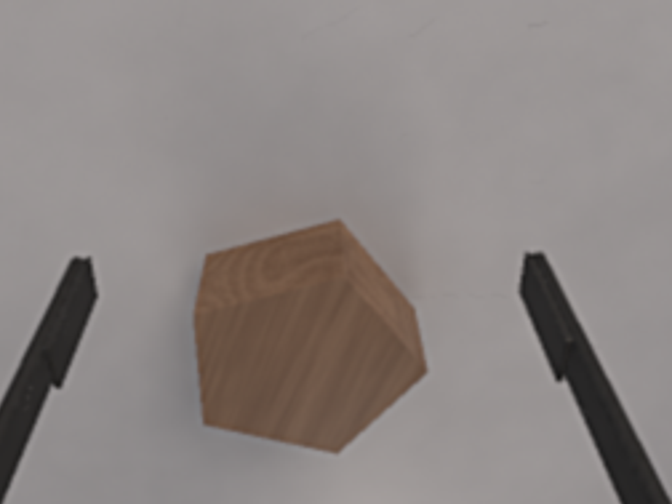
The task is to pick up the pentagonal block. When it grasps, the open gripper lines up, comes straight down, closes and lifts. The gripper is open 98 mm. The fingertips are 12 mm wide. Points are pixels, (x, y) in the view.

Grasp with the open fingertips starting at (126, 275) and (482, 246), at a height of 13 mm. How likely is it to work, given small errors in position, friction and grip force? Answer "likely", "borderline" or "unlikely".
borderline
